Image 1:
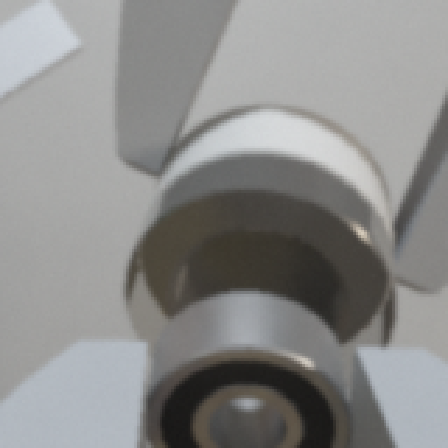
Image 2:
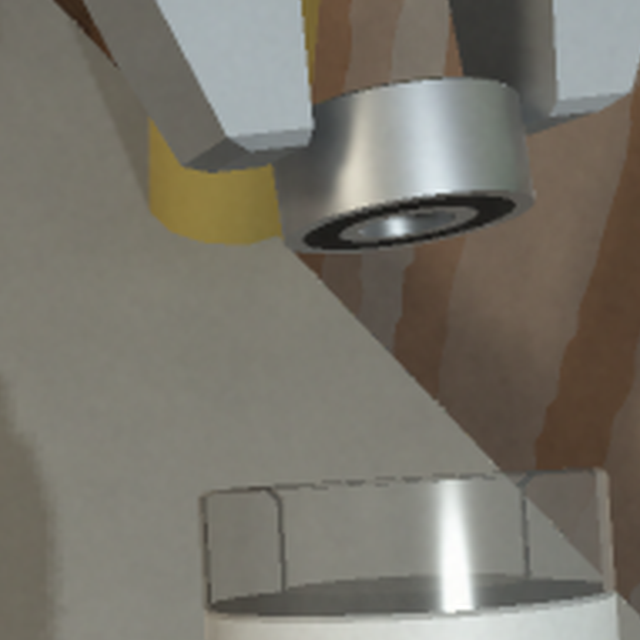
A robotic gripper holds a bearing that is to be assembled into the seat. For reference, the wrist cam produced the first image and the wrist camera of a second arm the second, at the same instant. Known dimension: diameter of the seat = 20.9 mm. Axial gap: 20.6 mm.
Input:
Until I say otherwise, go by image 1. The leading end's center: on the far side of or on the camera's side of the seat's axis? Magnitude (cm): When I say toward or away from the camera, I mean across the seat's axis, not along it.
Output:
camera's side, 0.64 cm

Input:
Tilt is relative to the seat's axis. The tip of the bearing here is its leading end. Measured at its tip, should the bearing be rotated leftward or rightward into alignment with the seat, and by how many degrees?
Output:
Rightward, 5.2°

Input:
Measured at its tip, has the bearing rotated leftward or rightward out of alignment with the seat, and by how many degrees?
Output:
Leftward, 5.2°

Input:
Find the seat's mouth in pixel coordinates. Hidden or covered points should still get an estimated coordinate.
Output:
[257, 306]

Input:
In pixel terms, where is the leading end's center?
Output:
[247, 371]

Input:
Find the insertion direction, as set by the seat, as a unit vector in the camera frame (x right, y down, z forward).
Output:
[0.18, -0.45, 0.88]

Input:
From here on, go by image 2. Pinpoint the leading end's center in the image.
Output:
[408, 224]

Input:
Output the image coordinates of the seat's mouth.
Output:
[398, 481]

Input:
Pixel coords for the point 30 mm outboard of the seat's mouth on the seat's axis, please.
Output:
[376, 135]

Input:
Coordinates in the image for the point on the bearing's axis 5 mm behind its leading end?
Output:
[398, 164]

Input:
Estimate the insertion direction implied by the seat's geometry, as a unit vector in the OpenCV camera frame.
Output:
[0.06, 1.00, -0.05]

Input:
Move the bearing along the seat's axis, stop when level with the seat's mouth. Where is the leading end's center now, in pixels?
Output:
[424, 478]

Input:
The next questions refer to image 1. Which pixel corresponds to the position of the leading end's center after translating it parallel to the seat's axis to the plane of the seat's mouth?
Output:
[262, 263]
